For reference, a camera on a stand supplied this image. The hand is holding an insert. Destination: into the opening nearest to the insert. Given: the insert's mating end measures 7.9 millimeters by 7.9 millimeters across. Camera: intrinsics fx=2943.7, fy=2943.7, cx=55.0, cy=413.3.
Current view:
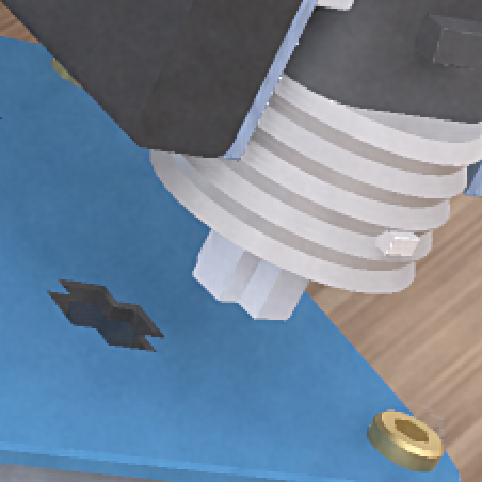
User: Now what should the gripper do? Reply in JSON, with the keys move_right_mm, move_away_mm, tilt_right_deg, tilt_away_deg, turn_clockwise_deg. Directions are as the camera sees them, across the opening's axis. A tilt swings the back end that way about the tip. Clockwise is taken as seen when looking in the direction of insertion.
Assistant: {"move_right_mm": -8.2, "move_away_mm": 0.1, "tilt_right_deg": 0, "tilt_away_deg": 0, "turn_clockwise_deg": 8}
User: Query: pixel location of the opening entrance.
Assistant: (106, 314)
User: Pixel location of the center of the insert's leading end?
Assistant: (240, 291)
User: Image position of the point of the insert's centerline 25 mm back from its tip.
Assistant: (394, 4)
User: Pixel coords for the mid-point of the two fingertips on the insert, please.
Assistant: (424, 49)
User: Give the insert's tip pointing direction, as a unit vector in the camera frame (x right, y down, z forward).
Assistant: [-0.41, 0.81, 0.42]
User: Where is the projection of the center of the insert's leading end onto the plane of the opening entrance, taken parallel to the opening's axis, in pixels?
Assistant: (201, 364)
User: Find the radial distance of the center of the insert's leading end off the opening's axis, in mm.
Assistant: 8.2 mm
